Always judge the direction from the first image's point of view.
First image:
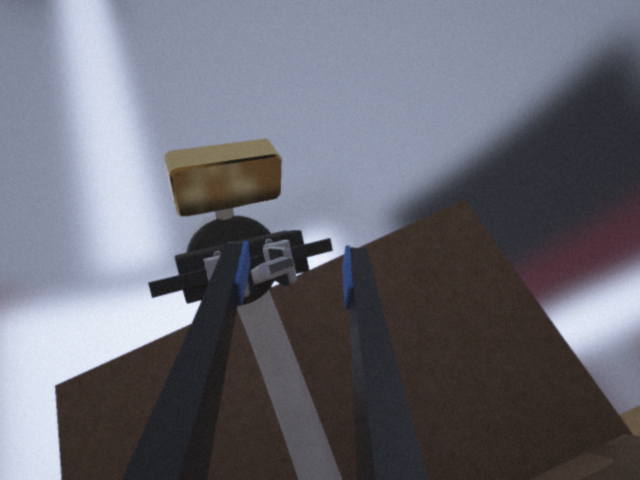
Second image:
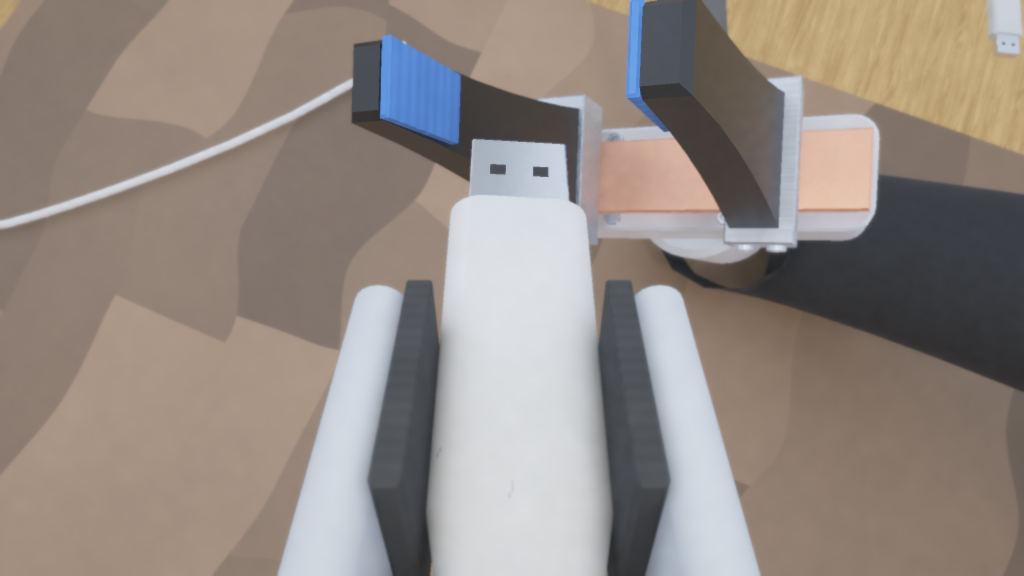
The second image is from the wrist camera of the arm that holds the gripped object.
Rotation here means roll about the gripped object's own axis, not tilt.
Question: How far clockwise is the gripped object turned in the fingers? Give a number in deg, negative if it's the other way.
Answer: -4
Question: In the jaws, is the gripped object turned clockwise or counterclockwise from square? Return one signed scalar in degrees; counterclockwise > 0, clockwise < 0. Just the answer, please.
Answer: 4
